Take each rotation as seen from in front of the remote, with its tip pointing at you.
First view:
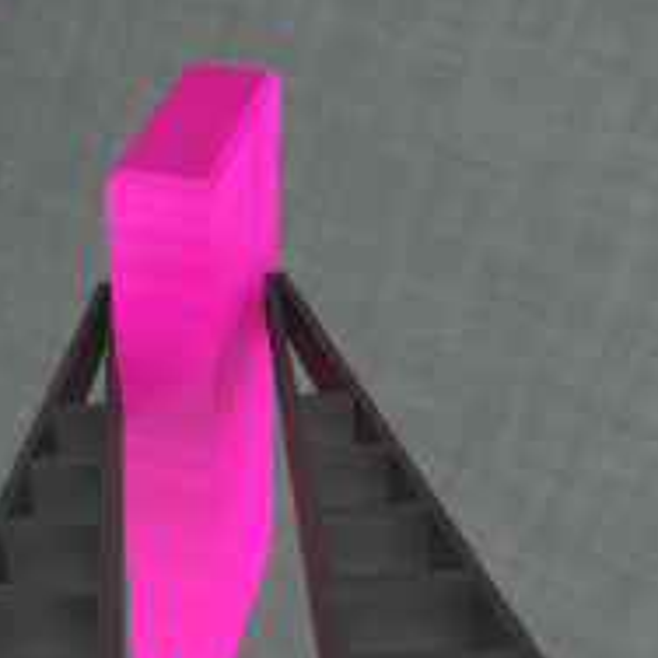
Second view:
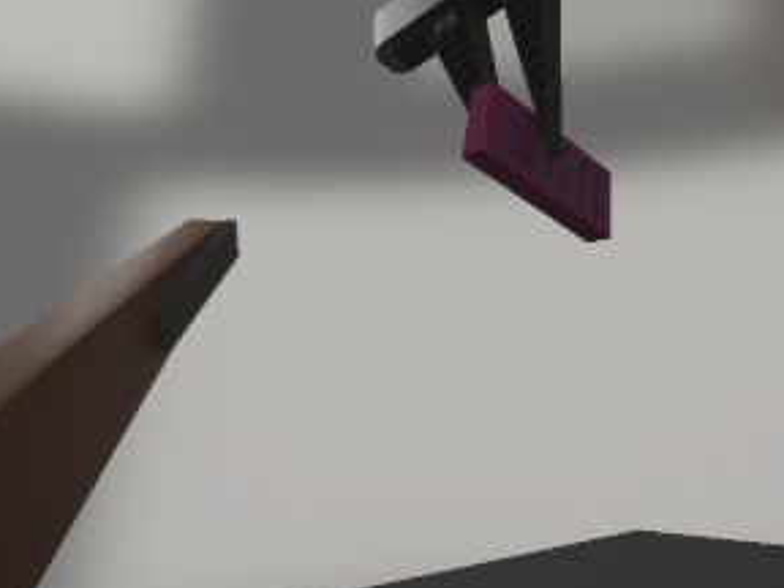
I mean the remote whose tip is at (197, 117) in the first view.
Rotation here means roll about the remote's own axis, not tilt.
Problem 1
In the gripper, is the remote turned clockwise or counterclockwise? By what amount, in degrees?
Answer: 19° clockwise
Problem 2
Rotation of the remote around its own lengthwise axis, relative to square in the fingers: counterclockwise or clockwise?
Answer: clockwise
